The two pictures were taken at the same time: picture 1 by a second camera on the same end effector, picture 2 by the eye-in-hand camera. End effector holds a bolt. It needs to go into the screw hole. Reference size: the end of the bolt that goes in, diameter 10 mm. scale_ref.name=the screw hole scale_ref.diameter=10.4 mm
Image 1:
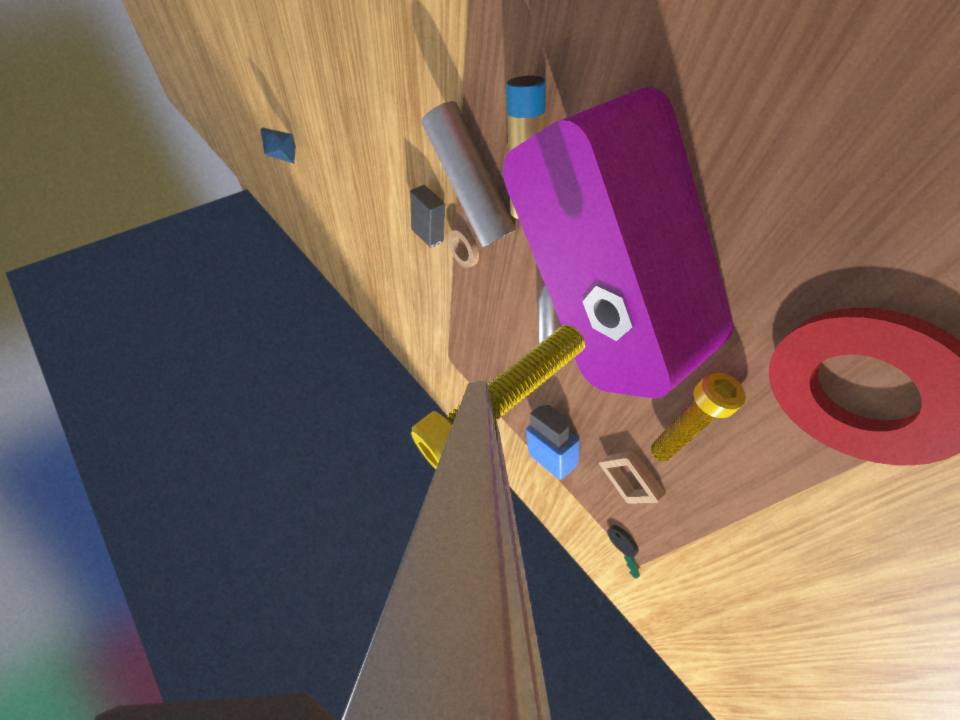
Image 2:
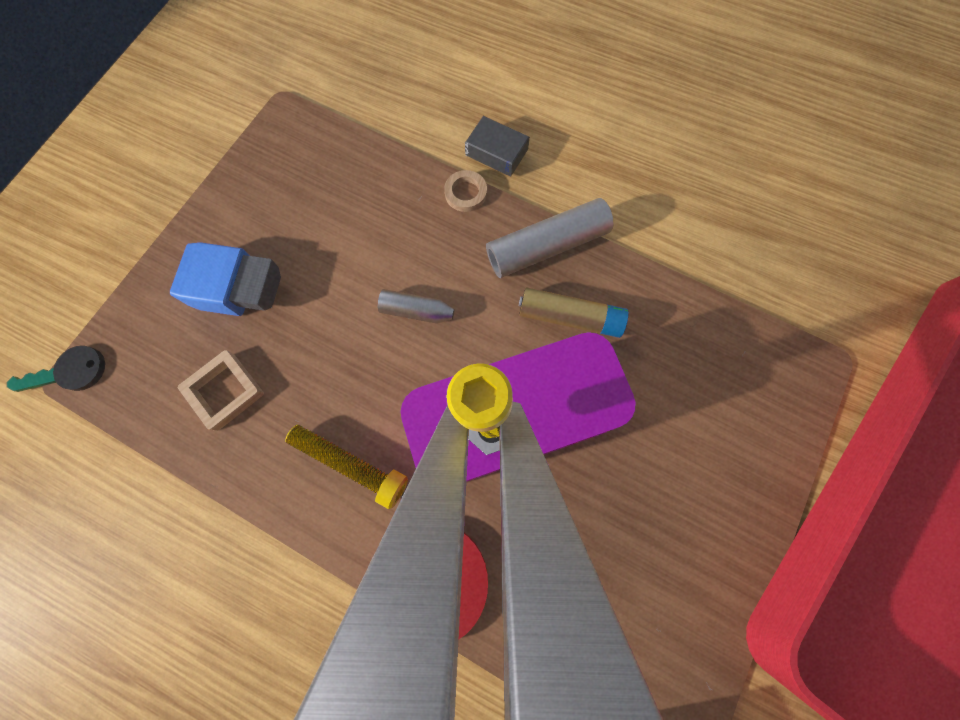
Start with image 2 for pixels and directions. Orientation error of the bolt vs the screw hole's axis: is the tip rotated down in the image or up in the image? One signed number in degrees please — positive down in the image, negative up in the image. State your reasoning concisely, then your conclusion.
Tip at (491, 424)
50 mm back along its center line: (481, 399)
If it were straight, that would be at (495, 399)
The difference has a component of 0.1 px down in the image
At about 4.03 px/mm, that's 0.1 / 4.03 = 0.0 mm
Its tail end leans asin(0.0 / 50) = 0° that way
=> 0

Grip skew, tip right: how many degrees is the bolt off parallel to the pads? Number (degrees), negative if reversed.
4

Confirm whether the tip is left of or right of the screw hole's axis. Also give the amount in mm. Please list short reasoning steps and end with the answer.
Tip at (491, 424), screw hole at (491, 429)
Gap along the axis ≈ 15.6 mm
Pushed straight in, it lands at (490, 429)
Its miss has a component of 0.2 px left
Scale that way ≈ 2.6 px/mm
Offset = 0.2 / 2.6 = 0.1 mm
=> left, 0.1 mm

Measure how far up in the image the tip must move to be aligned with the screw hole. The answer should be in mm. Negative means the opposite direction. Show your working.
Tip at (491, 424), screw hole at (491, 429)
Gap along the axis ≈ 15.6 mm
Pushed straight in, it lands at (490, 429)
Its miss has a component of 0.0 px up in the image
Scale that way ≈ 2.61 px/mm
Offset = 0.0 / 2.61 = 0.0 mm
=> 0.0

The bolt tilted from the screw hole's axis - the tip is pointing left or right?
right
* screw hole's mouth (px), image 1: (606, 313)
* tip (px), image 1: (573, 337)
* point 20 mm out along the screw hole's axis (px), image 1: (563, 344)
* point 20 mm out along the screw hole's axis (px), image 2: (492, 422)
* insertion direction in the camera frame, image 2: [0.01, 0.26, 0.97]
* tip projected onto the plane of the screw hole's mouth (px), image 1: (606, 314)
